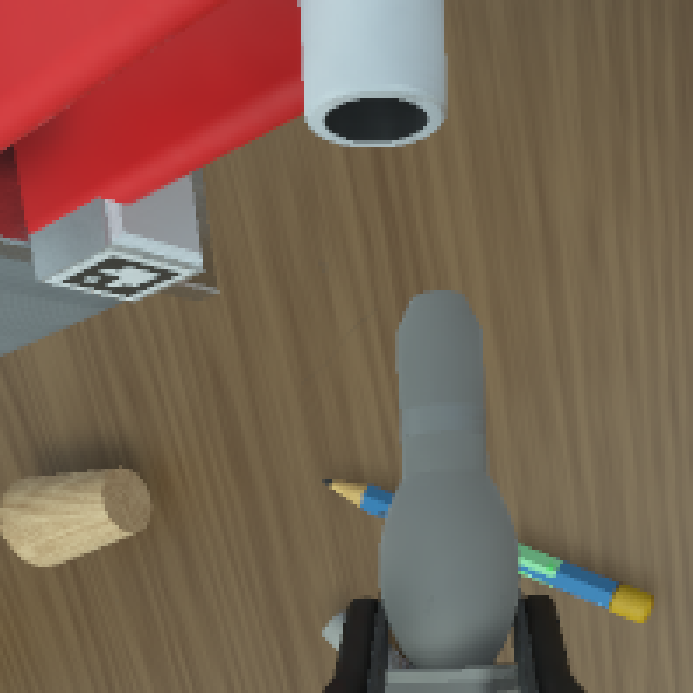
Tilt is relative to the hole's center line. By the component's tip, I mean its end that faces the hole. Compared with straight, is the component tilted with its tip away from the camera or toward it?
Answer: It's tilted with its tip away from the camera.

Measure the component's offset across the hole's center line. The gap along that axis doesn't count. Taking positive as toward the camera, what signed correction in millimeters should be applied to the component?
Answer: +3.4 mm

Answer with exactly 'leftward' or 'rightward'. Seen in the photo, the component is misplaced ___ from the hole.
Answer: rightward

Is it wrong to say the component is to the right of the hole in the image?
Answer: No
